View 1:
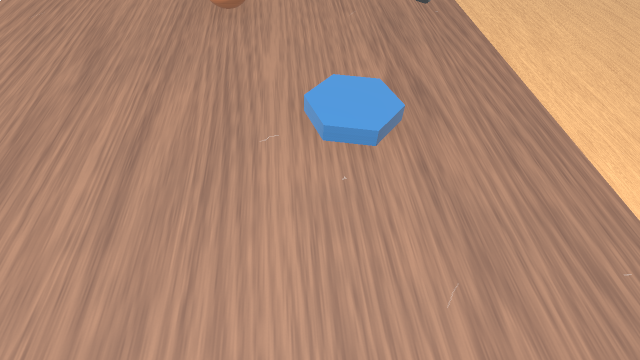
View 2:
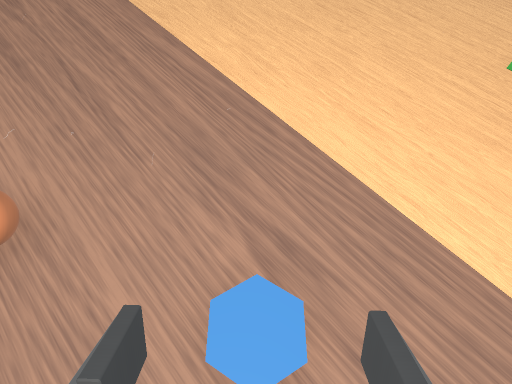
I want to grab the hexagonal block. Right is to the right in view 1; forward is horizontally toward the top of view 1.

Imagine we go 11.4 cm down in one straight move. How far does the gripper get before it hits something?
About 11.0 cm
